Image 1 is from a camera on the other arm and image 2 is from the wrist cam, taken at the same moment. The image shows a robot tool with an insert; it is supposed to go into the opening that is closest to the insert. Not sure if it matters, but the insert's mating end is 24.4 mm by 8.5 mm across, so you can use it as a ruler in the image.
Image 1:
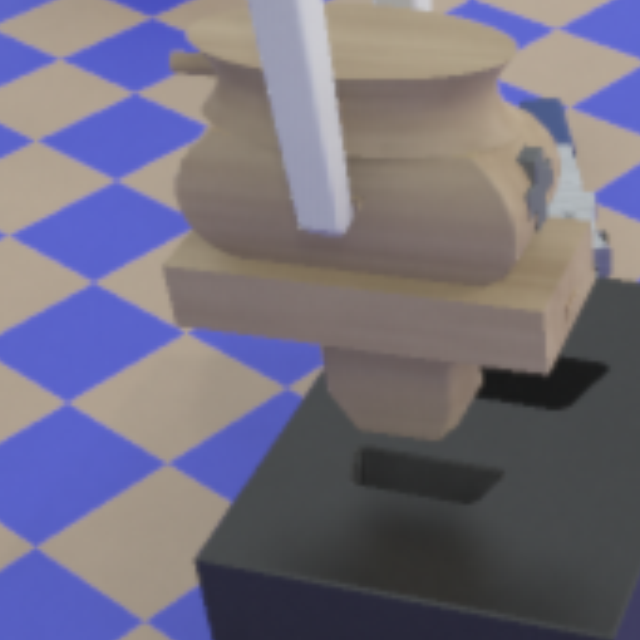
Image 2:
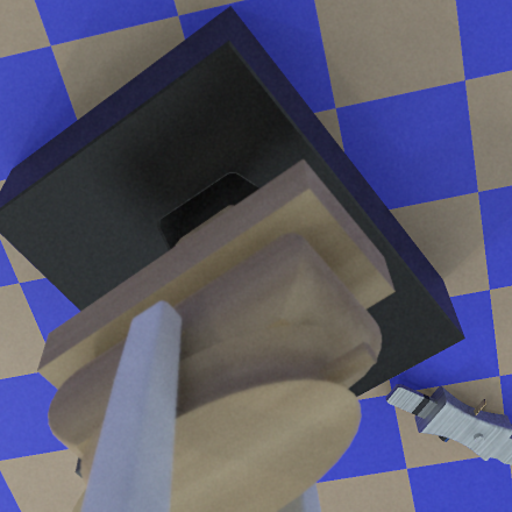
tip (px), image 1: (403, 424)
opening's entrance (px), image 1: (421, 475)
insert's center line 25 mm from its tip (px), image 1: (384, 287)
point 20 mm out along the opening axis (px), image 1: (409, 372)
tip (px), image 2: (213, 231)
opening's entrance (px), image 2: (207, 212)
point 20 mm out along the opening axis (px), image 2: (203, 265)
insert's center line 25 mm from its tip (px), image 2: (211, 305)
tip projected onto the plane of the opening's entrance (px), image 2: (214, 207)
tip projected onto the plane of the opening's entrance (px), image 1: (409, 473)

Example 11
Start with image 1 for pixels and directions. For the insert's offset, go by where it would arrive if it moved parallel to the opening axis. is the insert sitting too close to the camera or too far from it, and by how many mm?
too far from the camera, 1 mm

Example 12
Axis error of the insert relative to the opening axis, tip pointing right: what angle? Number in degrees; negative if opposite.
1

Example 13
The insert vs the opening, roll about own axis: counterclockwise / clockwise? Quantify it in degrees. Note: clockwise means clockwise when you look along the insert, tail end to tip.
counterclockwise, 1°

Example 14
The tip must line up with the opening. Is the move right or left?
right

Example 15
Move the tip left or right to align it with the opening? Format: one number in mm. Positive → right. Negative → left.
2

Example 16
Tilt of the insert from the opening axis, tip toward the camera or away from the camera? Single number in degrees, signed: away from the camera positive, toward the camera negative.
-1

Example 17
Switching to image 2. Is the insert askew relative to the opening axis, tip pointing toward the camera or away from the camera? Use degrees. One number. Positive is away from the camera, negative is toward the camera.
1
